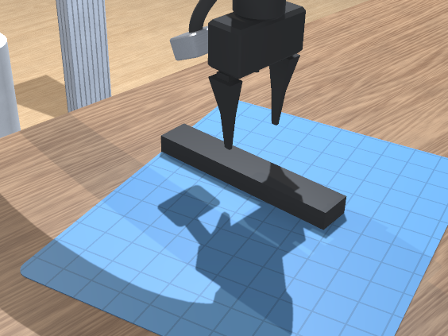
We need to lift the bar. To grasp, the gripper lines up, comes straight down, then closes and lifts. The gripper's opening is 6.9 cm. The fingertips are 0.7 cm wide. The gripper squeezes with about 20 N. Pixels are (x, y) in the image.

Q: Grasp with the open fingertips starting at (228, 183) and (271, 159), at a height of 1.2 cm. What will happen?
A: It's held firmly, and lifts cleanly.
